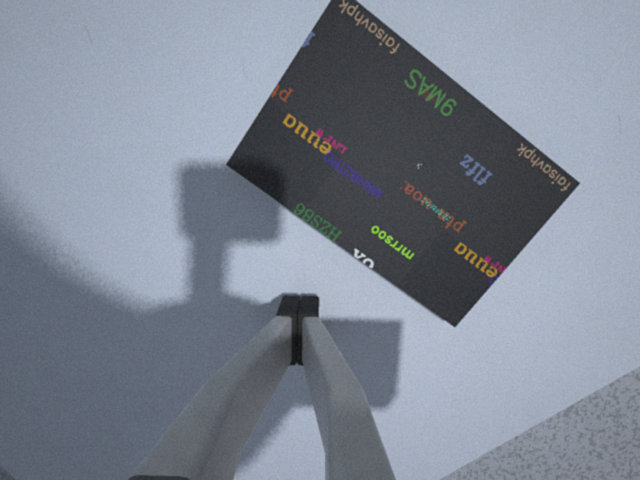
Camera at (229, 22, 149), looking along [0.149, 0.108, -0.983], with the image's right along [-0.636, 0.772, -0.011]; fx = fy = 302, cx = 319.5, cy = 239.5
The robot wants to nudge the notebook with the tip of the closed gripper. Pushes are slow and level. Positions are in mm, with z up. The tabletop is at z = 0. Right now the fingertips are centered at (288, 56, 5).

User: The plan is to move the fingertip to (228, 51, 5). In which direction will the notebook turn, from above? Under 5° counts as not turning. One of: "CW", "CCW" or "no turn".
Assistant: no turn

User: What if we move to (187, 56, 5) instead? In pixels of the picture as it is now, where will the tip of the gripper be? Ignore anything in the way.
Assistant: (439, 159)

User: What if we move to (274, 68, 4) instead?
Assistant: (335, 311)
